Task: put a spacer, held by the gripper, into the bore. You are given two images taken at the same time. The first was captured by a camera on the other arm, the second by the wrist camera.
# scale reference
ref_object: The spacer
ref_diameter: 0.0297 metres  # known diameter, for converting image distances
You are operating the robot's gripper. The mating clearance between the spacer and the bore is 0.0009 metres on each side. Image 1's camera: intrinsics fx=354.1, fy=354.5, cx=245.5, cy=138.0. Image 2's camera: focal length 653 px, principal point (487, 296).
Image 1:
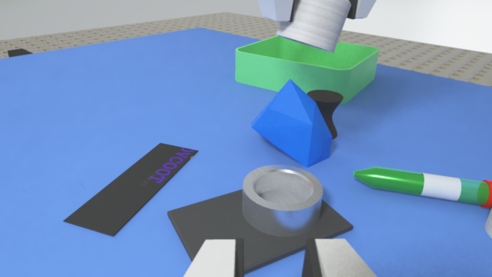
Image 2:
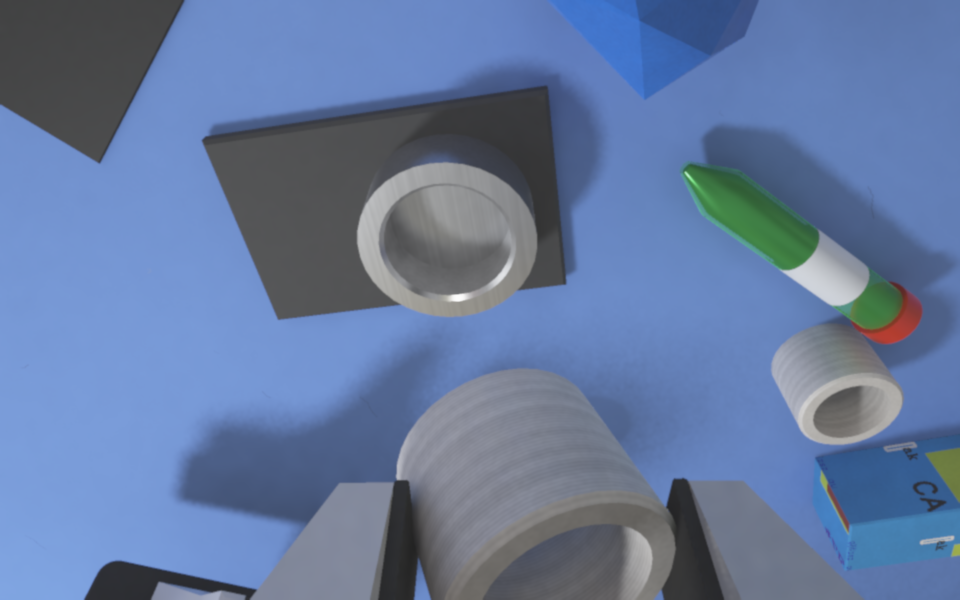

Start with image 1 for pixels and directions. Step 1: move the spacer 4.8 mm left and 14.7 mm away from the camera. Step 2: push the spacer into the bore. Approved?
Not yet. That move goes the wrong way. Tilt the spacer's rear end 13.7° left and 13.6° toward the camera, pivoting on its leading end. Move the spacer 4.8 mm left and 14.7 mm toward the camera. Then push it straight in.
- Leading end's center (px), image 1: (304, 43)
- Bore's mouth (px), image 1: (282, 185)
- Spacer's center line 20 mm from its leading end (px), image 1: (318, 2)
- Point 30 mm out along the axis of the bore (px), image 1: (286, 137)
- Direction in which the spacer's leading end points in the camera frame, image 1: [-0.29, 0.92, 0.26]
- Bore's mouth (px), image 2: (447, 245)
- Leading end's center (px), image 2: (498, 454)
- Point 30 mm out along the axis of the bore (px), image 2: (440, 321)
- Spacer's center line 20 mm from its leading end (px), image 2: (555, 569)
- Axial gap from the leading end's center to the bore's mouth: 74.5 mm
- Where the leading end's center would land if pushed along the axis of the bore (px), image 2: (493, 207)
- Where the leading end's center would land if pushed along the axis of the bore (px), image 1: (292, 172)
